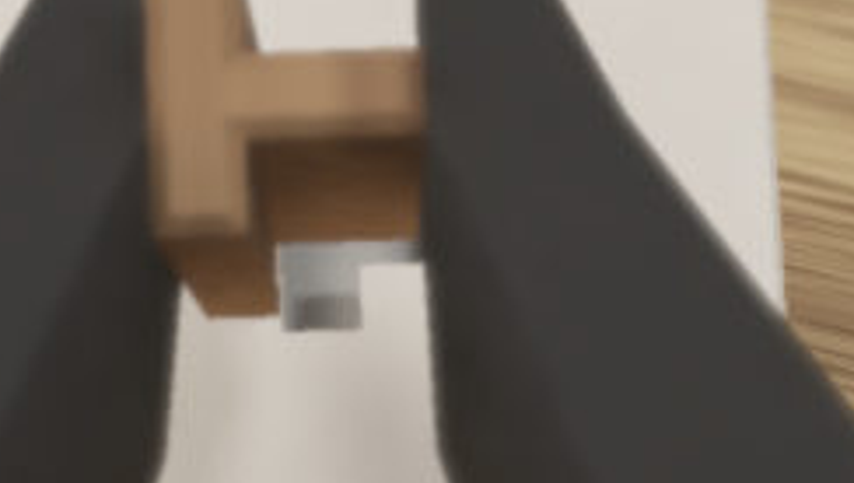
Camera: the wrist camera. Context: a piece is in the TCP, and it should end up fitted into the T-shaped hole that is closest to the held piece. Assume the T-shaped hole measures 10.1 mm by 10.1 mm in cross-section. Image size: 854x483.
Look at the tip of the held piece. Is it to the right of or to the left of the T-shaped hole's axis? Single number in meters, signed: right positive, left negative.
-0.0031

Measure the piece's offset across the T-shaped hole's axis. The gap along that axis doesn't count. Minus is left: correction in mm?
3.1 mm

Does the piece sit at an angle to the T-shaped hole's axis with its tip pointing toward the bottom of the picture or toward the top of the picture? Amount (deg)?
0°

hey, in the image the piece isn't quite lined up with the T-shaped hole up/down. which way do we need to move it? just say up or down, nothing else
up

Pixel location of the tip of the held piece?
[310, 212]

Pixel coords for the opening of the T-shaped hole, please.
[380, 228]

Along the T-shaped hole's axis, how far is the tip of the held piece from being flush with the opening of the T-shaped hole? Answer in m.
Unclear from nearly end-on: roughly 0.0140 to 0.0330 m. A side view would settle it.

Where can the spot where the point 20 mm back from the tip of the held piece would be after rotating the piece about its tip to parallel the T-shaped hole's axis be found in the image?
[299, 157]

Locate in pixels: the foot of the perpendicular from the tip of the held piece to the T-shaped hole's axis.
[379, 182]

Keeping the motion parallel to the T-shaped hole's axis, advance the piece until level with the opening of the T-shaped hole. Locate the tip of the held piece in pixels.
[318, 253]
